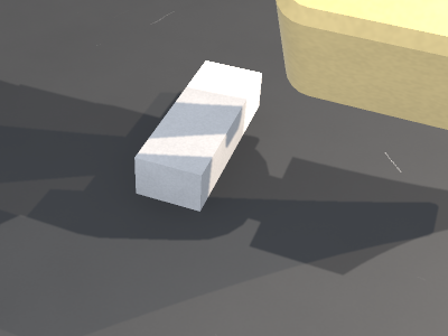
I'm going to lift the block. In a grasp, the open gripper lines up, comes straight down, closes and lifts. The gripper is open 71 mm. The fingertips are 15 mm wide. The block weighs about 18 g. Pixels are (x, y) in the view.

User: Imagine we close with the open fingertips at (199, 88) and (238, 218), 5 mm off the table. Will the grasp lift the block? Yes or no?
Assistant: No
